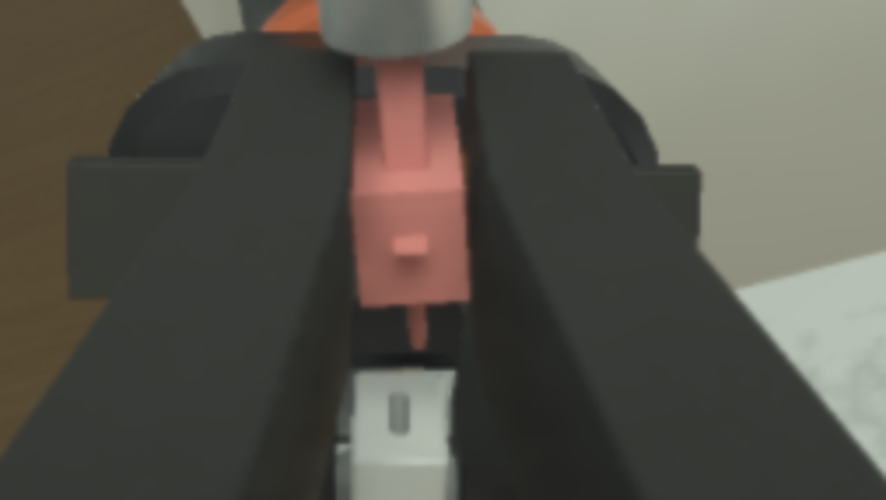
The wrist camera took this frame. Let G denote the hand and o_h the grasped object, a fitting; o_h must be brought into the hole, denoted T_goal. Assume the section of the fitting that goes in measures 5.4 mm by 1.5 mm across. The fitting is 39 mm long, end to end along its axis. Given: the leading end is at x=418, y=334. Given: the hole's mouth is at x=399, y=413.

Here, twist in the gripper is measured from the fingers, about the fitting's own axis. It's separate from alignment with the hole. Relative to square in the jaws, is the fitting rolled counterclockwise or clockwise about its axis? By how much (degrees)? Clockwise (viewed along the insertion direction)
0°
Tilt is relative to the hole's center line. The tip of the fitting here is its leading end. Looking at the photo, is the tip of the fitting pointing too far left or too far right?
It's pointing too far right.
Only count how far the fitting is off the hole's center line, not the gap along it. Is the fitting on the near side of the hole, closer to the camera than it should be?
No
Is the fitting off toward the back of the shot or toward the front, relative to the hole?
Toward the back
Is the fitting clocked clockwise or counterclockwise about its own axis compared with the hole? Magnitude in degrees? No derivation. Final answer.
0°
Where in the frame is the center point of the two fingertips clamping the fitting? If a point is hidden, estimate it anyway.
x=409, y=140
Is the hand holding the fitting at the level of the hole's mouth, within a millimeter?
no
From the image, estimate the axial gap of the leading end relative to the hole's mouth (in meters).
0.0068 m
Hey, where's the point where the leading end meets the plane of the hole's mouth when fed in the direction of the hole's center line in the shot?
x=416, y=400
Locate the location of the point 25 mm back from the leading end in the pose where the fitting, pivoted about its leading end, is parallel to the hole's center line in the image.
x=427, y=63
